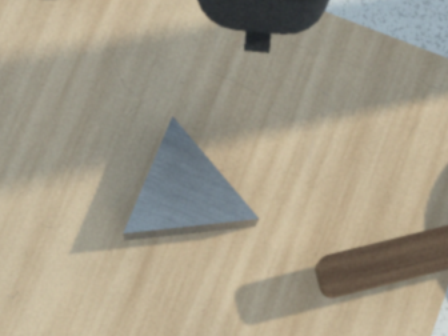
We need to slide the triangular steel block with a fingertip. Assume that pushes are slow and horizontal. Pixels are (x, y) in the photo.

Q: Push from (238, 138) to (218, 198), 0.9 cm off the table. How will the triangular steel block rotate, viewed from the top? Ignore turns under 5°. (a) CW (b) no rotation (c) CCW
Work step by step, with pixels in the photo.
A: In the photo, it goes mostly down.
The center of mass is at (184, 193).
The push's line passes right of the center of mass.
Pushing down, right of the center of mass, turns it clockwise.
Answer: a
